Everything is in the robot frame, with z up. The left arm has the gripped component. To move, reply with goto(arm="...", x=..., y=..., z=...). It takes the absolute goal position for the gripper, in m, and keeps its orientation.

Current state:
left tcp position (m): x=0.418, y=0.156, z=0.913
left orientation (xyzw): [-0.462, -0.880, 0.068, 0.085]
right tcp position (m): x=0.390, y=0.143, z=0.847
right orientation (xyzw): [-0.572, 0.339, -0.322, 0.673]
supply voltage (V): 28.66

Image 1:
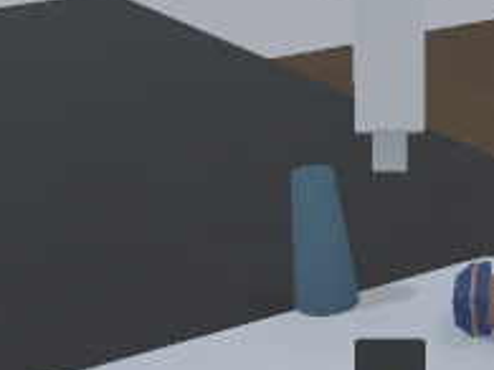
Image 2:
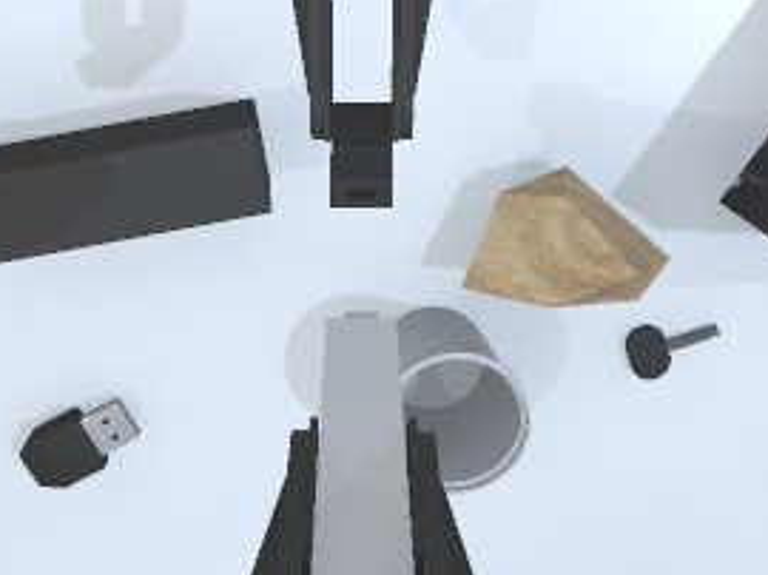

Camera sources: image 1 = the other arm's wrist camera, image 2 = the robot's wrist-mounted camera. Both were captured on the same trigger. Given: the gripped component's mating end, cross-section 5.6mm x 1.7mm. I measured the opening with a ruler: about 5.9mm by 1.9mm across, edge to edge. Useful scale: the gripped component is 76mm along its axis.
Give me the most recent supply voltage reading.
28.66 V
